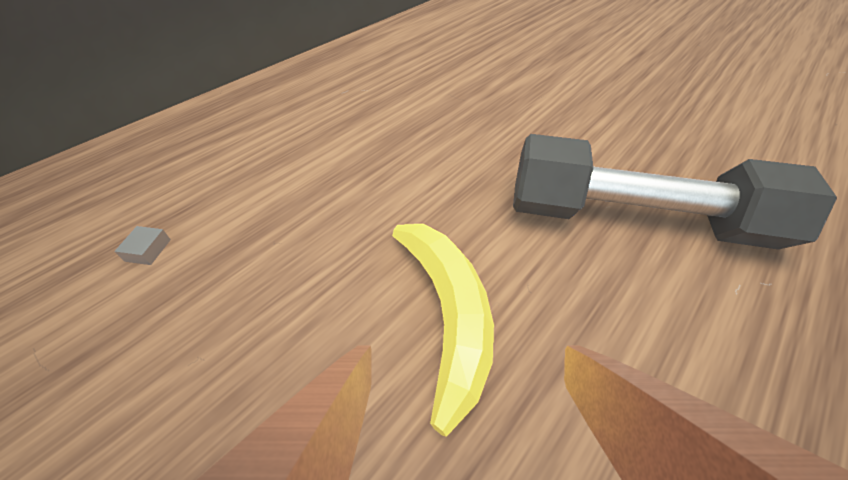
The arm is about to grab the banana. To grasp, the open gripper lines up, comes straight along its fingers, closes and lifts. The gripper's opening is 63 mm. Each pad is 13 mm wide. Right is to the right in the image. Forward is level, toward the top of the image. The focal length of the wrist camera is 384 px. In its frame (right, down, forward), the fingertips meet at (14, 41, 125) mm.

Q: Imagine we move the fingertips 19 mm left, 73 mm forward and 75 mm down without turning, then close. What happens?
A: A finger hits the banana on the way in.

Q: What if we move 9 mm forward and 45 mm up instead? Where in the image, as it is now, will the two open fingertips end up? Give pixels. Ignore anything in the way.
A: (355, 257) and (604, 256)

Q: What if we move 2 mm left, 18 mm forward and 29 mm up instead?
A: (360, 266) and (570, 266)

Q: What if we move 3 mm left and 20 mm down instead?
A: (368, 385) and (541, 386)

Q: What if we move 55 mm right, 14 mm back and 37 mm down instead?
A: (525, 440) and (694, 441)

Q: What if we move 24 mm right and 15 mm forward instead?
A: (442, 323) and (622, 323)

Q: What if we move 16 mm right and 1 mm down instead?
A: (421, 365) and (613, 366)

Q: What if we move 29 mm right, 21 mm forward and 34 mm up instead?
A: (461, 248) and (676, 248)

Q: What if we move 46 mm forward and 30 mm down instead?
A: (387, 293) and (523, 293)
